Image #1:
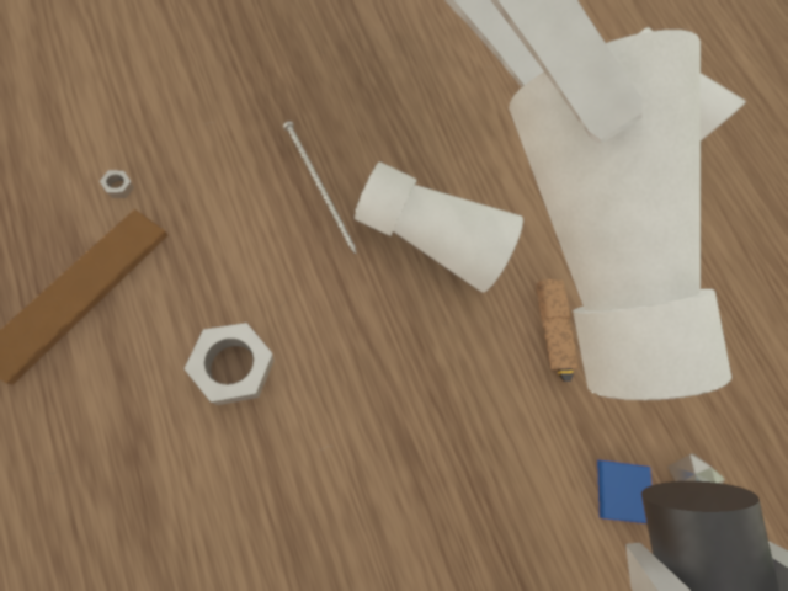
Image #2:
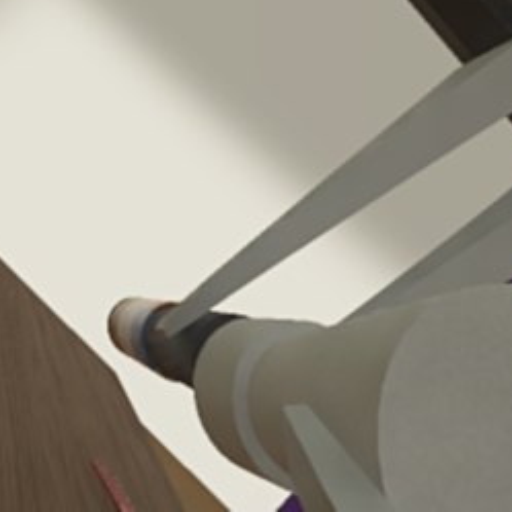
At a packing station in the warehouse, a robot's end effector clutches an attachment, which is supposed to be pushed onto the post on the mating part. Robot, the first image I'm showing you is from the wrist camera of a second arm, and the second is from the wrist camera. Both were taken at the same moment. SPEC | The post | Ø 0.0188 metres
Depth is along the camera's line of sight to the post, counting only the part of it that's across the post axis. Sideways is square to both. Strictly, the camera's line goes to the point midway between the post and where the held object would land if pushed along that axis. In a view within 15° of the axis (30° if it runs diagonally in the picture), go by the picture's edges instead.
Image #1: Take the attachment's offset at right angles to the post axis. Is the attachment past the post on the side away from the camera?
Yes

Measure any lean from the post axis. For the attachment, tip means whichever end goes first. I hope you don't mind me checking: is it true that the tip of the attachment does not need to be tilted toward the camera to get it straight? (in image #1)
No
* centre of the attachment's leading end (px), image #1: [654, 381]
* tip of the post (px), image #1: [696, 494]
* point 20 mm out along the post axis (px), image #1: [674, 387]
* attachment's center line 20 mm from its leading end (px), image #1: [635, 284]
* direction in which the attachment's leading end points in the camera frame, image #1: [0.19, 0.98, 0.00]
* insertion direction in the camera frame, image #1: [0.12, 0.98, -0.14]
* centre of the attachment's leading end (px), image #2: [261, 393]
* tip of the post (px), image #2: [237, 362]
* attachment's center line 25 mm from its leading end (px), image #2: [340, 413]
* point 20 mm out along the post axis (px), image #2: [268, 372]
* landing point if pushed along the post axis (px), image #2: [229, 380]
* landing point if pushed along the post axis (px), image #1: [676, 490]

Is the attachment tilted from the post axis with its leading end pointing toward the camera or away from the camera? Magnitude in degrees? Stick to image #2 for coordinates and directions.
toward, 8°

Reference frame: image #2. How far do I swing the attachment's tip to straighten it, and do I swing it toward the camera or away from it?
8°, away from the camera
